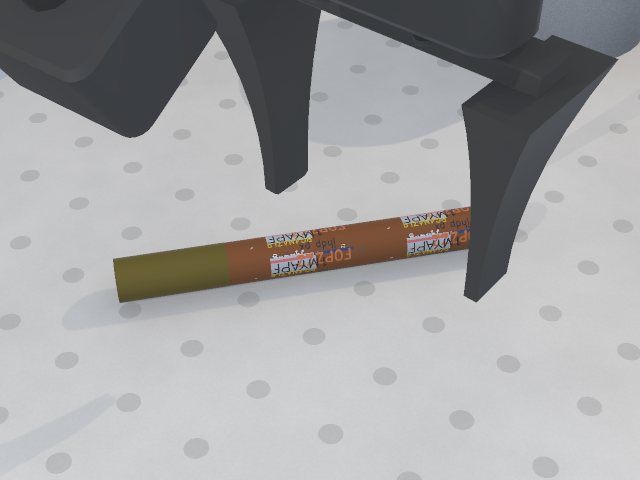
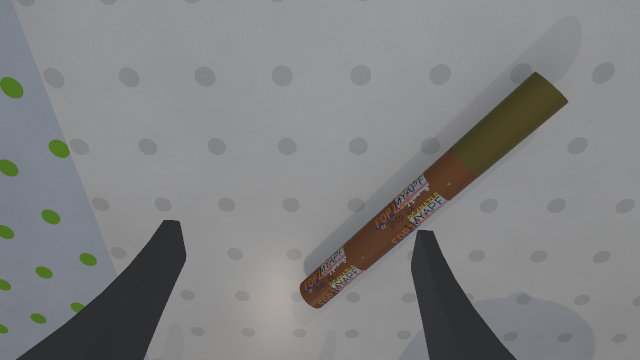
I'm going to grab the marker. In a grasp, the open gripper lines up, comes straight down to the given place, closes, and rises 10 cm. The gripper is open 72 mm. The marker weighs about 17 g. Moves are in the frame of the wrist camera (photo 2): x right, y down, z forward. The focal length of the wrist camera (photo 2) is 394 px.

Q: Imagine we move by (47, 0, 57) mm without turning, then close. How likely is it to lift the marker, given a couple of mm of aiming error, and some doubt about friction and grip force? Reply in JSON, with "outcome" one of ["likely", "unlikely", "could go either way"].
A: {"outcome": "likely"}
